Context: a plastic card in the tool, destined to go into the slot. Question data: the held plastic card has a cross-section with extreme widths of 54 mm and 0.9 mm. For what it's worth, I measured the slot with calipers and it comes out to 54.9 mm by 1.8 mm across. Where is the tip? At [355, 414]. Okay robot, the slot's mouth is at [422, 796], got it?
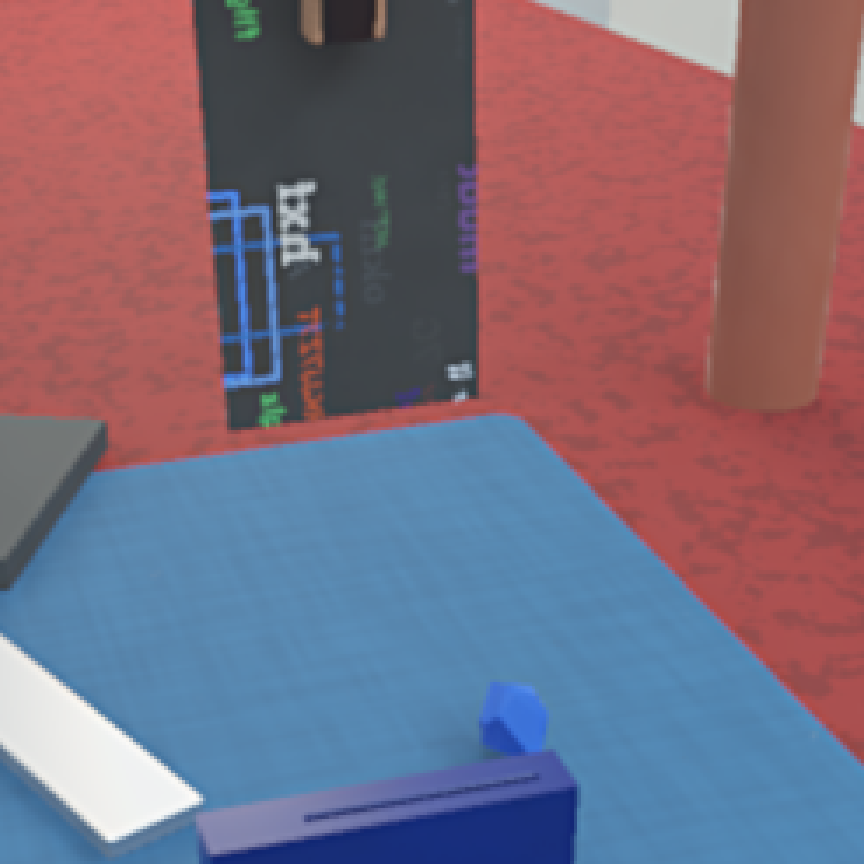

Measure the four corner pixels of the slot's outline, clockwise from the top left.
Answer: [307, 815], [533, 773], [536, 778], [309, 820]
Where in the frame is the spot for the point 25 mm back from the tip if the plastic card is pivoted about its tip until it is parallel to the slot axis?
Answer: [353, 296]
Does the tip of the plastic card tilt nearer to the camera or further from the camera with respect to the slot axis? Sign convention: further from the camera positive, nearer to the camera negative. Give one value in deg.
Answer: -5
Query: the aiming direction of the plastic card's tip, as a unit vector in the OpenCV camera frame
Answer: [0.06, 0.87, 0.48]
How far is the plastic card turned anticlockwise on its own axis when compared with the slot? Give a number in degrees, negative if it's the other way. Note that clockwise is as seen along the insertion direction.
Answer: -1
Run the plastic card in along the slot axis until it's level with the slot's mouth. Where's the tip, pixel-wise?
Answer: [361, 758]
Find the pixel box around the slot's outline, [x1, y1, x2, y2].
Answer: [307, 773, 536, 820]
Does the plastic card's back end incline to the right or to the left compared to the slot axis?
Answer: left
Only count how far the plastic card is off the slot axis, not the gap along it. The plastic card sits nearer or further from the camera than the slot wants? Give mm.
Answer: Further, 15.7 mm.
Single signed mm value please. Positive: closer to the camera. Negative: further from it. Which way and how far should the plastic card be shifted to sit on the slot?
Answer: 15.7
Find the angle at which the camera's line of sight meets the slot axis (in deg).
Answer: 55
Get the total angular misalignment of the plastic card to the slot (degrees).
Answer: 5
